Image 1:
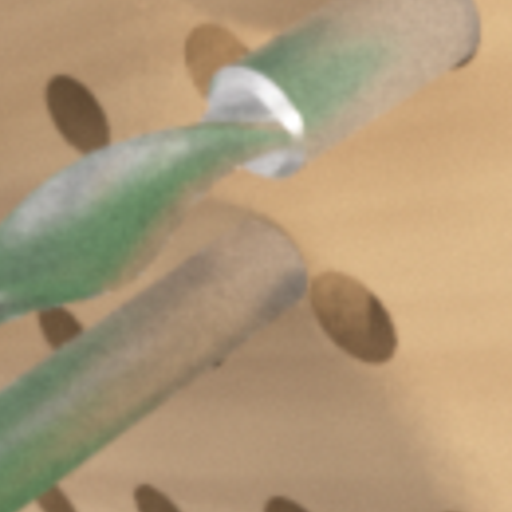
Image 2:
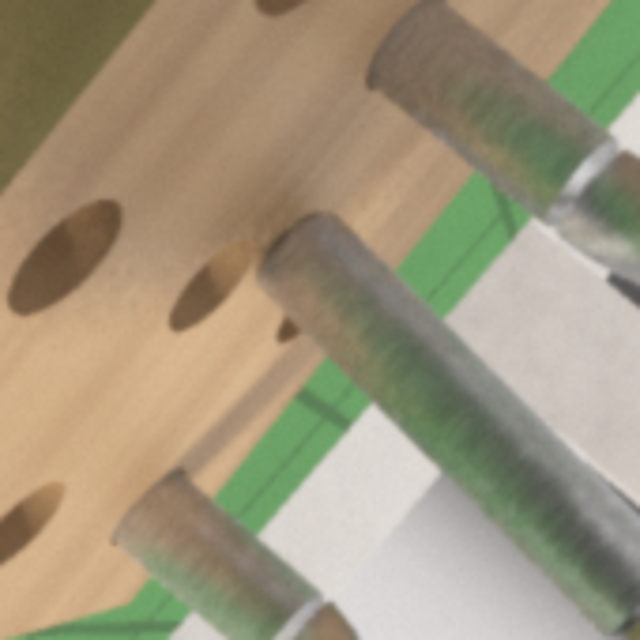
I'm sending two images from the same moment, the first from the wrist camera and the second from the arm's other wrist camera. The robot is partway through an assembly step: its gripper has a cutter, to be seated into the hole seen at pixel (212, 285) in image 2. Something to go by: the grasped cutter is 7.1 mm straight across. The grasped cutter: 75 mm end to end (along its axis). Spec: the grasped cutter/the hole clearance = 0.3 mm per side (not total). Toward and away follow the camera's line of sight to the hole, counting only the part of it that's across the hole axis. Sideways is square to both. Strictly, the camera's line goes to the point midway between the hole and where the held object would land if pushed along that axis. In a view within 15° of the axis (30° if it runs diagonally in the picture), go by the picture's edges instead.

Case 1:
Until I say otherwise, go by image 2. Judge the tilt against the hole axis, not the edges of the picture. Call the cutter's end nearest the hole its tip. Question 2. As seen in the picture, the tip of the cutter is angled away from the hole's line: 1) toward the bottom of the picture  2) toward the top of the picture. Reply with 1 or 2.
2

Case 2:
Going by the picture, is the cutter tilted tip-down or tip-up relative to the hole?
tip-up

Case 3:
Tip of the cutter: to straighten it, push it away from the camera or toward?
Away

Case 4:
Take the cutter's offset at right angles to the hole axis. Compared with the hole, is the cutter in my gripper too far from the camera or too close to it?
It's too far from the camera.

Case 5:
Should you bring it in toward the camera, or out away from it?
In toward the camera

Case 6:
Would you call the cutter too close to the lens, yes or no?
No

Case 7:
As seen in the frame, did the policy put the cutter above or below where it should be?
Above

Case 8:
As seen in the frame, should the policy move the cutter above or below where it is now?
Below

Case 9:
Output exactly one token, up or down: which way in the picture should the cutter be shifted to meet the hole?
down
